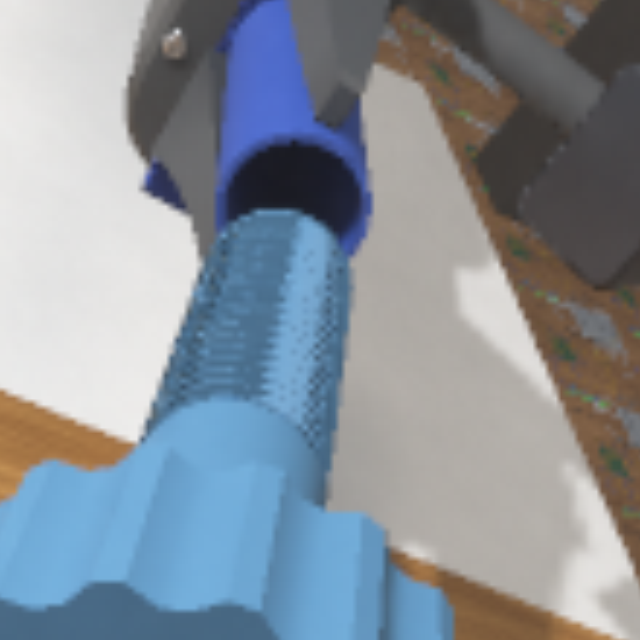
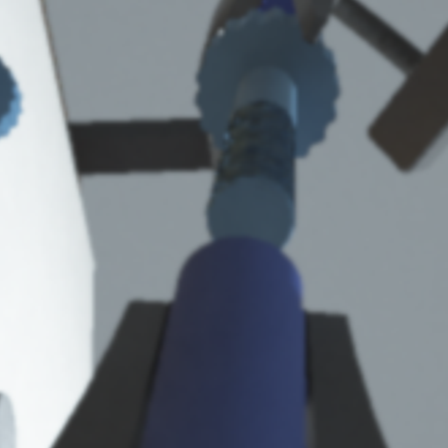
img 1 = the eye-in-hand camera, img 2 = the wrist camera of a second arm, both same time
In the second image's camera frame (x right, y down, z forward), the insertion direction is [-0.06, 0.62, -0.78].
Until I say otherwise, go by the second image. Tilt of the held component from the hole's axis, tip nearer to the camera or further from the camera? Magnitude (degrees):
nearer, 5.7°
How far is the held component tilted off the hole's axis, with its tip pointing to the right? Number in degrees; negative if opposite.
-1.0
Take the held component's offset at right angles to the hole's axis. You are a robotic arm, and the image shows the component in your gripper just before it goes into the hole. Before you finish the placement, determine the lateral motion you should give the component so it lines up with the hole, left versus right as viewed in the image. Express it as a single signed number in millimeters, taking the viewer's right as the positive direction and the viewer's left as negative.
-0.9 mm
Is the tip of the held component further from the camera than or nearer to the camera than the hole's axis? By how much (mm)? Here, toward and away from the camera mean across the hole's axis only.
further, 3.0 mm
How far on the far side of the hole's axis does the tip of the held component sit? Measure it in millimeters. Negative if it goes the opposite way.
+3.0
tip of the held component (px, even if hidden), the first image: (276, 282)
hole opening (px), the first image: (292, 210)
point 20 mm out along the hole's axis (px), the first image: (293, 264)
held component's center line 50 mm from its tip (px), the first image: (237, 445)
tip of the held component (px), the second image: (250, 222)
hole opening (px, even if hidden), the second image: (239, 291)
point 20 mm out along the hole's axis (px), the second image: (244, 235)
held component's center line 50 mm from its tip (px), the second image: (260, 147)
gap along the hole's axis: 31.1 mm
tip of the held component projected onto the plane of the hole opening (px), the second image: (243, 306)
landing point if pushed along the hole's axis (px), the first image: (277, 196)
